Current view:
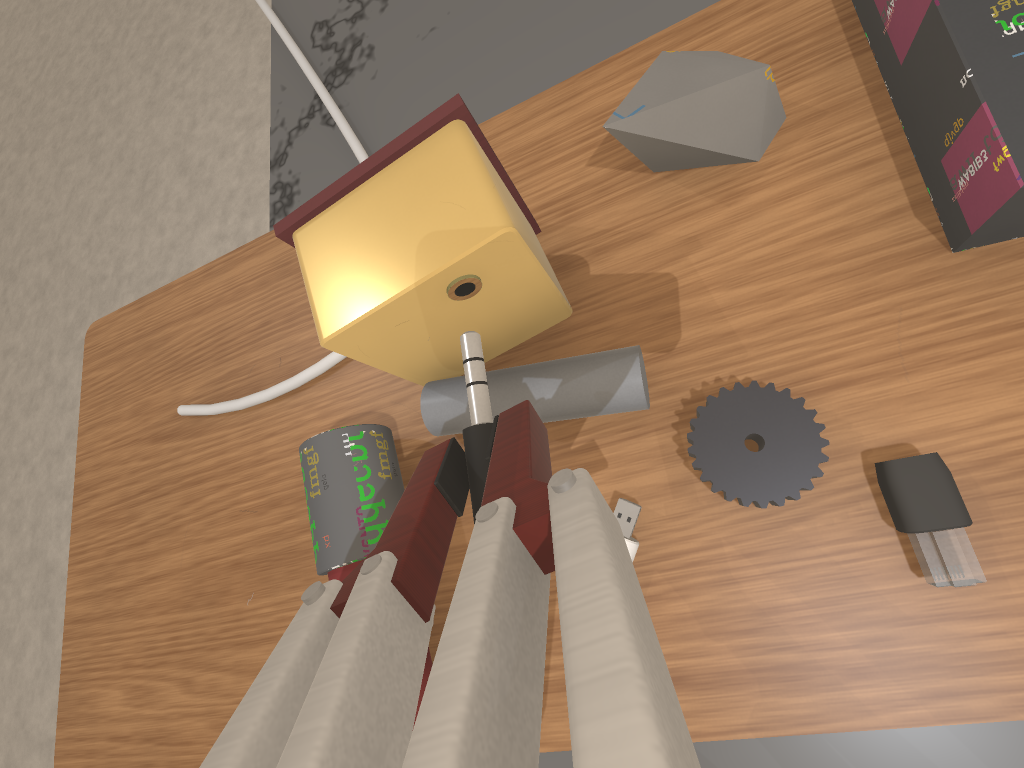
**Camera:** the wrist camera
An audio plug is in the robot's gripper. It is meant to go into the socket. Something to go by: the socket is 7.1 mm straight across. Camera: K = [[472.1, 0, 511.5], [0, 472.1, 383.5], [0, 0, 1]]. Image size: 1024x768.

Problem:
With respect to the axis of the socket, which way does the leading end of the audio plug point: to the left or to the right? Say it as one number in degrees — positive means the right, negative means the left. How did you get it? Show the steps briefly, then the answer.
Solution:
Leading end at [469, 333]
30 mm back along its center line: [482, 428]
If it were straight, that would be at [503, 420]
The difference has a component of 22.2 px to the left
At about 3.47 px/mm, that's 22.2 / 3.47 = 6.4 mm
Its back end leans asin(6.4 / 30) = 12° that way, so its leading end points to the right
Answer: 12
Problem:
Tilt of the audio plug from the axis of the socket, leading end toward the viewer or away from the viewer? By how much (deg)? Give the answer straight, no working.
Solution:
Toward, 3°
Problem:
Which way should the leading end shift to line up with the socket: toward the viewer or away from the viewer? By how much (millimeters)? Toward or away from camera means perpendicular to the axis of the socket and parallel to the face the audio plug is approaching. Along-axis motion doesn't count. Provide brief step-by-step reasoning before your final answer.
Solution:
Leading end at [469, 333], socket at [465, 289]
Gap along the axis ≈ 14.6 mm
Pushed straight in, it lands at [454, 295]
Its miss has a component of 2.1 px away from the viewer
Scale that way ≈ 1.73 px/mm
Offset = 2.1 / 1.73 = 1.2 mm
Answer: Toward, 1.2 mm
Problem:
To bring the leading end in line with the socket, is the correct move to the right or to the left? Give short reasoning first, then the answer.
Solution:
Leading end at [469, 333], socket at [465, 289]
Gap along the axis ≈ 14.6 mm
Pushed straight in, it lands at [454, 295]
Its miss has a component of 12.0 px to the left
Scale that way ≈ 3.14 px/mm
Offset = 12.0 / 3.14 = 3.8 mm
Answer: Right
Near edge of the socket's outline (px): [462, 283]
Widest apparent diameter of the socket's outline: 22 px
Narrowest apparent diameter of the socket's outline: 12 px
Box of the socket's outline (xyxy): [454, 282, 475, 296]
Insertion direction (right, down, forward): [-0.36, -0.87, 0.34]
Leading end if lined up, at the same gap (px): [480, 327]
